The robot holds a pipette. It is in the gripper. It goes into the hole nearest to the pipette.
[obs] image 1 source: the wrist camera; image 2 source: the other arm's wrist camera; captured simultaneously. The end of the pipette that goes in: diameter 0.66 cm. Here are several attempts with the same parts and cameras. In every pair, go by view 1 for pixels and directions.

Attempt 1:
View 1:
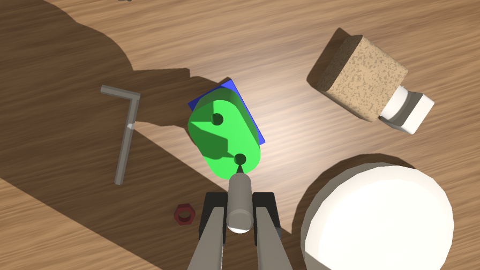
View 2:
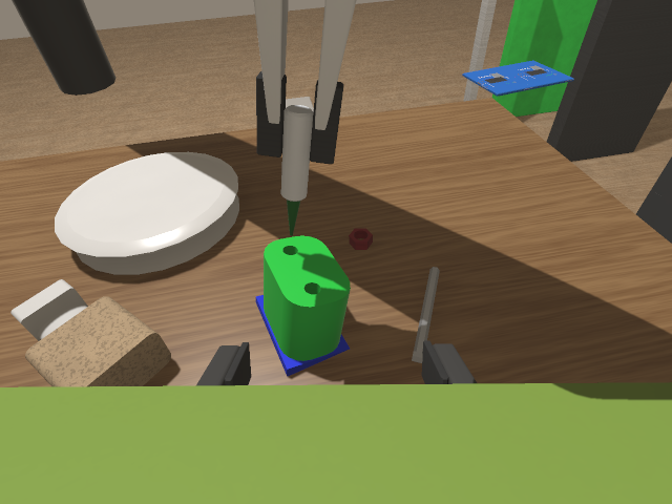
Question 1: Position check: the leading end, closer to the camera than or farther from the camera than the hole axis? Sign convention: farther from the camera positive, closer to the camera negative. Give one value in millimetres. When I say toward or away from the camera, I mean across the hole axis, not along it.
0.0

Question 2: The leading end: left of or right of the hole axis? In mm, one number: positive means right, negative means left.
0.0

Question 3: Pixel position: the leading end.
(239, 165)

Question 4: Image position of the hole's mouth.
(239, 159)

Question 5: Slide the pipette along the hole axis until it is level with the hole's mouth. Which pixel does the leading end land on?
(239, 159)

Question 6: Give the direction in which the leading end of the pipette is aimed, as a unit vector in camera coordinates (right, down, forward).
[0.00, -0.31, 0.95]

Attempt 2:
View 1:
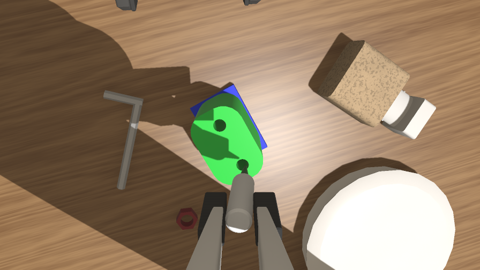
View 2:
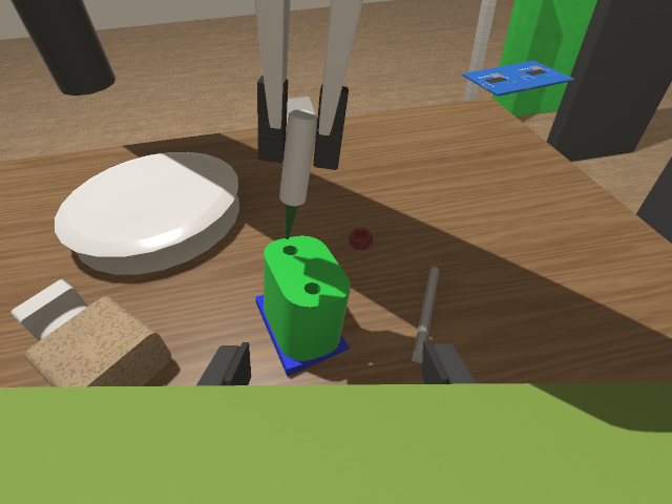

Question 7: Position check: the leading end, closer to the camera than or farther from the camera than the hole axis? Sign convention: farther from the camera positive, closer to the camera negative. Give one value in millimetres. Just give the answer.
-2.7

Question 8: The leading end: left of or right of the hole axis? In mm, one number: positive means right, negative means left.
1.6

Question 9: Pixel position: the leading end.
(245, 166)

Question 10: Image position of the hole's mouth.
(242, 164)

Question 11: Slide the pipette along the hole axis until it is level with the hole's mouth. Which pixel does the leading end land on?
(245, 160)

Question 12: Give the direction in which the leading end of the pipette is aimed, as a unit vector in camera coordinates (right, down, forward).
[0.06, -0.29, 0.95]

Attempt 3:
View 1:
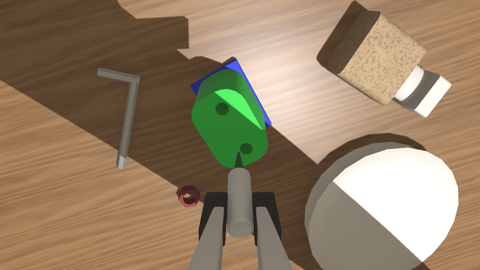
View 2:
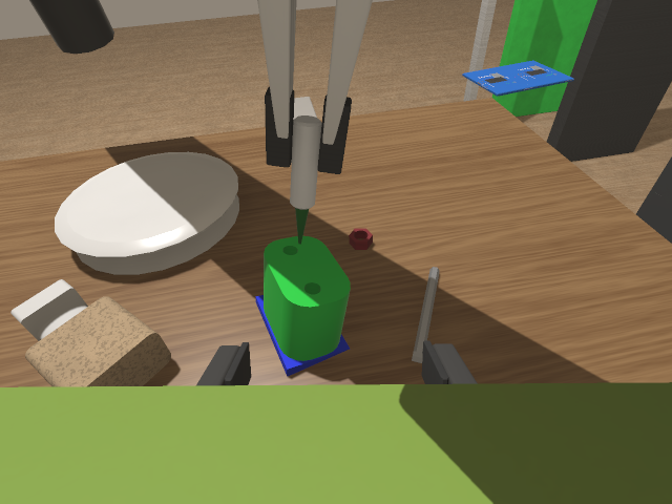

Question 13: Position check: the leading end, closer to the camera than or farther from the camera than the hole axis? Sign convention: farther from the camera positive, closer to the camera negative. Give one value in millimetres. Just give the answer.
-0.1

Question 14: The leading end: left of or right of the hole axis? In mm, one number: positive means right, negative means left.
-4.2

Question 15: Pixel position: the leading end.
(238, 153)

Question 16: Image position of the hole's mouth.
(246, 148)

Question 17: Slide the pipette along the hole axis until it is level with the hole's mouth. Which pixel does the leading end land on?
(238, 148)

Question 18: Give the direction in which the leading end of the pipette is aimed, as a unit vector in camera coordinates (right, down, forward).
[-0.02, -0.48, 0.88]

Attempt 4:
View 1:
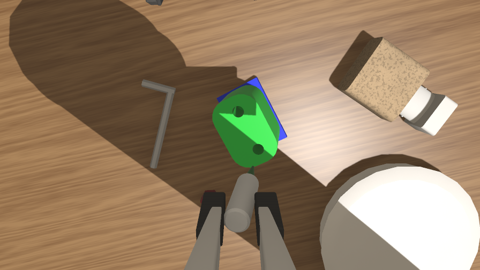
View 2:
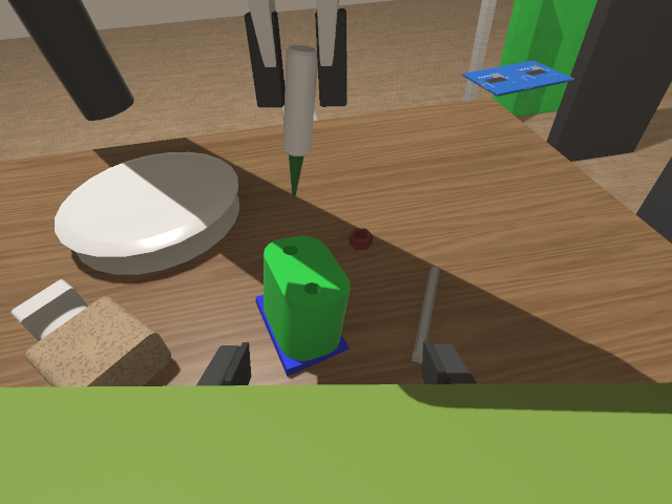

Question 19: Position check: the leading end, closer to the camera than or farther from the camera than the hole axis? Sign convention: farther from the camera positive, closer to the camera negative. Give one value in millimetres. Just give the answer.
0.2

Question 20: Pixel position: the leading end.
(252, 166)

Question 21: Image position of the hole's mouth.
(258, 149)

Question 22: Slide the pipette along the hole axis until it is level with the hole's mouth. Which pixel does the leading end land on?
(258, 149)

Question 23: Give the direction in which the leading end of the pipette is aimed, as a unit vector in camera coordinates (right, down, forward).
[0.15, -0.29, 0.95]
